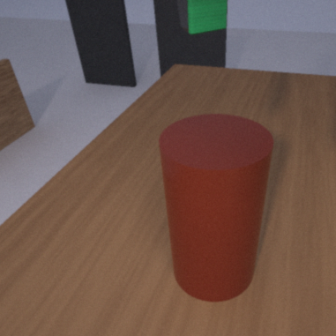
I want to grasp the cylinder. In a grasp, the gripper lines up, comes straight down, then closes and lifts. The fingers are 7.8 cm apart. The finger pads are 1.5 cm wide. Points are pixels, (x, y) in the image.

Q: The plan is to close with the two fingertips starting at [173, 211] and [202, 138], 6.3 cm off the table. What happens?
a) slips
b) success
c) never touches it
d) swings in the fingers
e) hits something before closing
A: e
